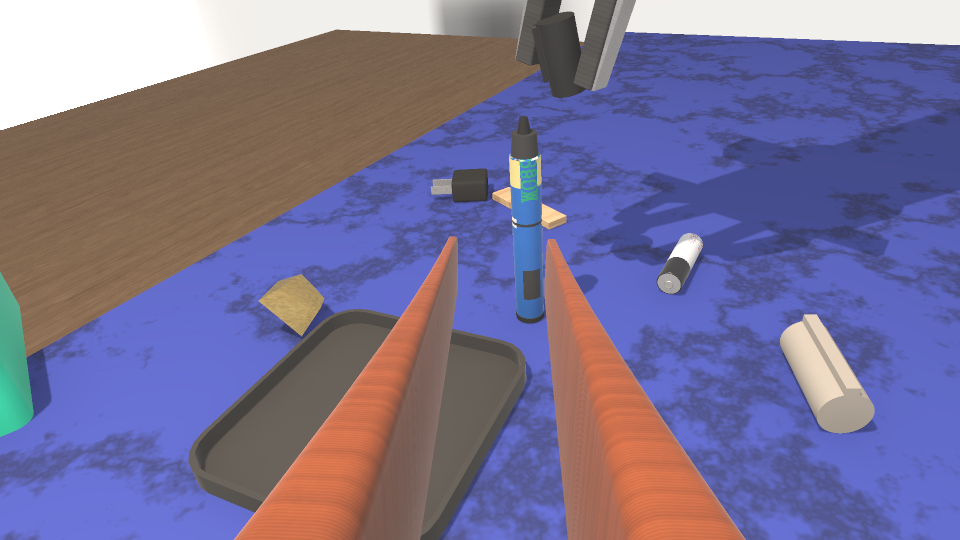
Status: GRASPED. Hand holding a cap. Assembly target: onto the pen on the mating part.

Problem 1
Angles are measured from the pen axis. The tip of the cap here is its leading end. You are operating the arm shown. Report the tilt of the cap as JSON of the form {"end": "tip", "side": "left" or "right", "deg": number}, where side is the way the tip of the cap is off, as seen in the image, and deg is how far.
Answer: {"end": "tip", "side": "right", "deg": 11.4}

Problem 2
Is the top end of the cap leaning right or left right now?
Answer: Left

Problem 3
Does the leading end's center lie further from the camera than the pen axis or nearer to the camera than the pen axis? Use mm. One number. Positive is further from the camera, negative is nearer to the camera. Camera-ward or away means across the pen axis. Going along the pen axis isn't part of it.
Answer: 24.6

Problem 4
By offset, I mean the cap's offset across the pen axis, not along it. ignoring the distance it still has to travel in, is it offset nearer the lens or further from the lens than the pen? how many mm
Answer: further from the lens, 24.6 mm
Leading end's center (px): (569, 90)
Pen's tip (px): (523, 117)
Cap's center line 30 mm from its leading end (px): (557, 27)
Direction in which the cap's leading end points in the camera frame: [0.27, 0.81, 0.53]
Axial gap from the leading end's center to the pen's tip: 4.2 mm
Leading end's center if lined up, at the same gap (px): (523, 108)
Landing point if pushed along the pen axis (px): (569, 99)
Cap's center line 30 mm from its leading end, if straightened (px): (570, 25)
